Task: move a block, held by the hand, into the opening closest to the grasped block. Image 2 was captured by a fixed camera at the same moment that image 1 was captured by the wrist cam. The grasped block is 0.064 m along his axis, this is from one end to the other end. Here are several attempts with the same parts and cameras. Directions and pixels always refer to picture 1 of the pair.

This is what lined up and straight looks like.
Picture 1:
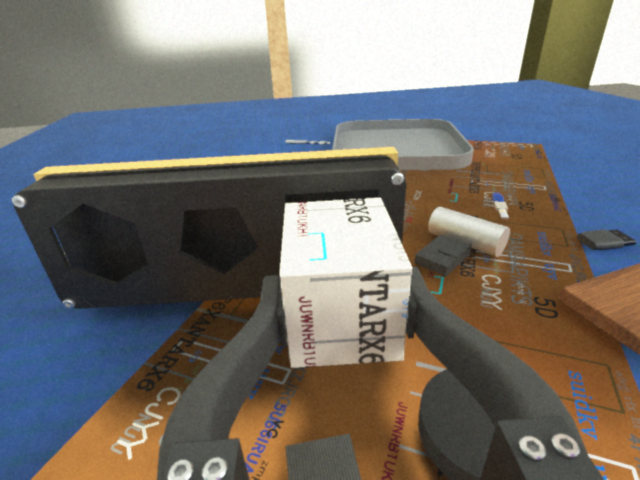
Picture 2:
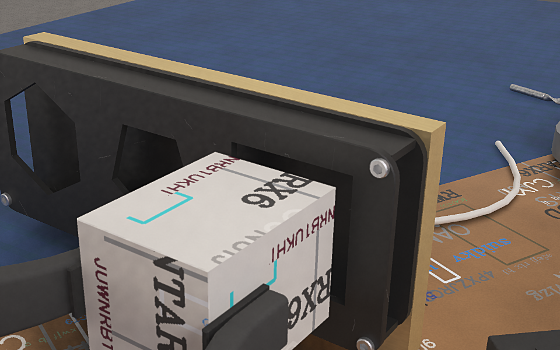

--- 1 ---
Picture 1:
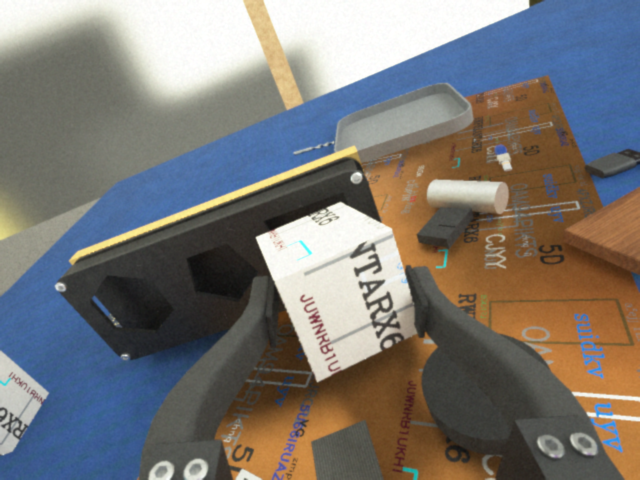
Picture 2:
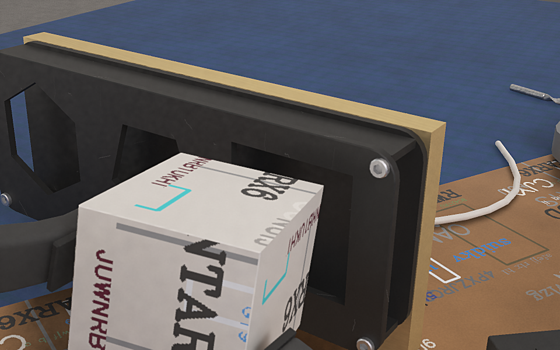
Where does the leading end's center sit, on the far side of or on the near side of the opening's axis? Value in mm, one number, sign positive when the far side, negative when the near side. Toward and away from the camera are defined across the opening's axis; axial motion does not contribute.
-3.2
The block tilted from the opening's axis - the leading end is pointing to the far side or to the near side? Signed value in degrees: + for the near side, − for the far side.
-14.1
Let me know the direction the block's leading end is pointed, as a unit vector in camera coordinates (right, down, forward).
[-0.26, -0.25, 0.93]

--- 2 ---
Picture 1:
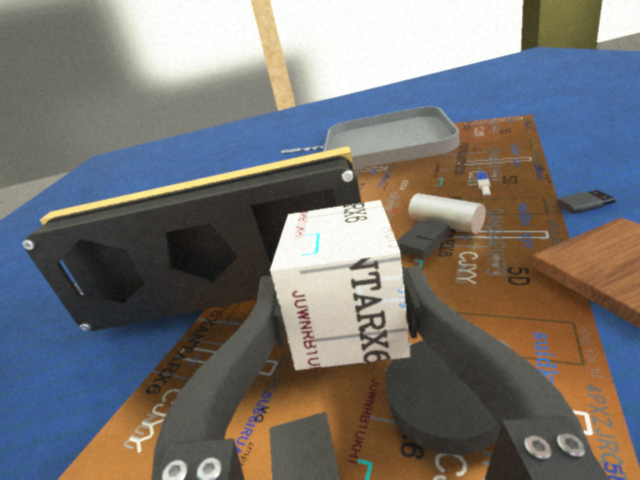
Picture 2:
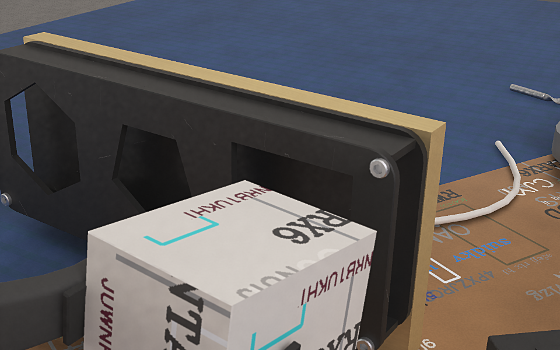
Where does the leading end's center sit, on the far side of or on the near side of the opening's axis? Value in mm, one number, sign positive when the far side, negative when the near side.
-3.3
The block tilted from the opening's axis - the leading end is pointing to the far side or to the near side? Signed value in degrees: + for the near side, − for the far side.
-6.4
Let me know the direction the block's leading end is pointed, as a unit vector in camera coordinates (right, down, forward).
[0.04, -0.39, 0.92]

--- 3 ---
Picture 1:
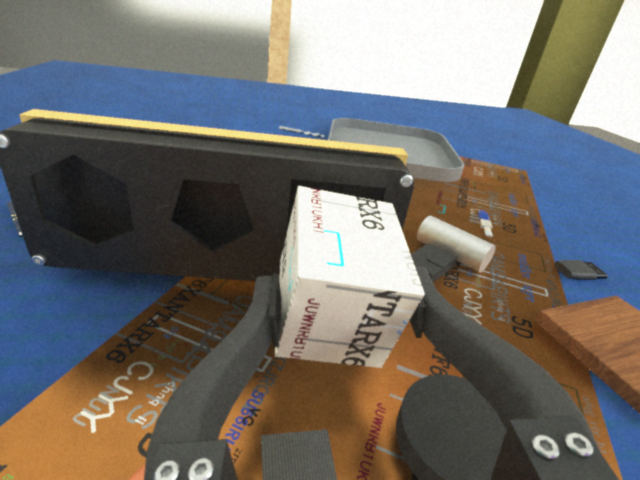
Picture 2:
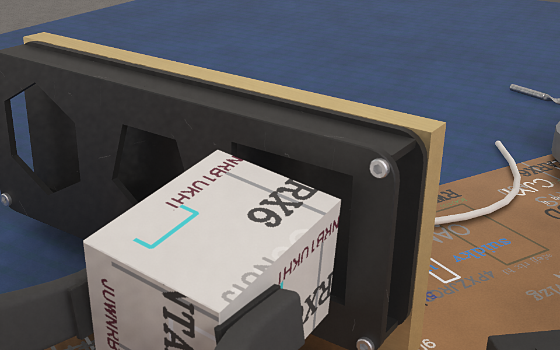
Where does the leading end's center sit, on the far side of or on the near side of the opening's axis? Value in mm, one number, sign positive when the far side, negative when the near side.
0.0
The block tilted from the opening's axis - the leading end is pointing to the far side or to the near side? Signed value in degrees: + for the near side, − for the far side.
6.8
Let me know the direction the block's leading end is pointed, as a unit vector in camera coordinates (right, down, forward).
[-0.04, -0.61, 0.79]
